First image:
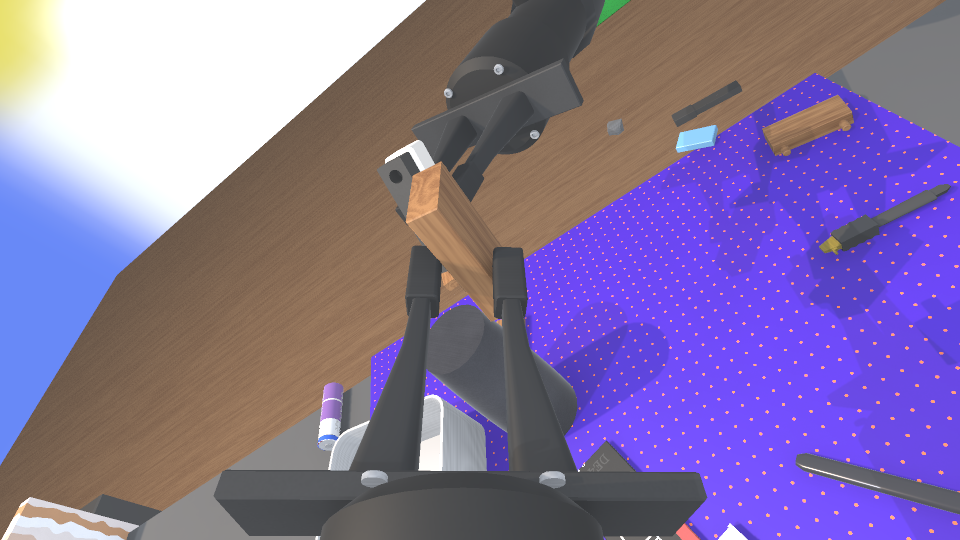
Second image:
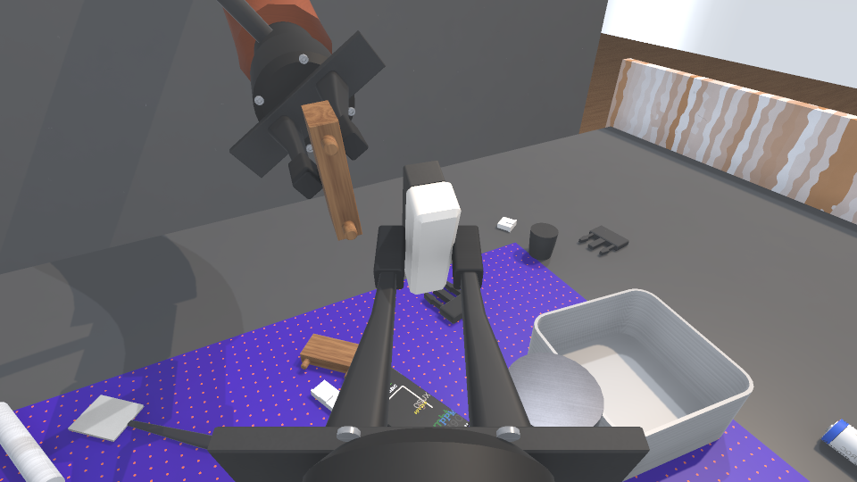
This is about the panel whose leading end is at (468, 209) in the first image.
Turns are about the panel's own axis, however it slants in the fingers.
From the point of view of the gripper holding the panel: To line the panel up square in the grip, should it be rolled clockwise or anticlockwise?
Clockwise
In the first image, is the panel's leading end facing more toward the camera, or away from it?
Away
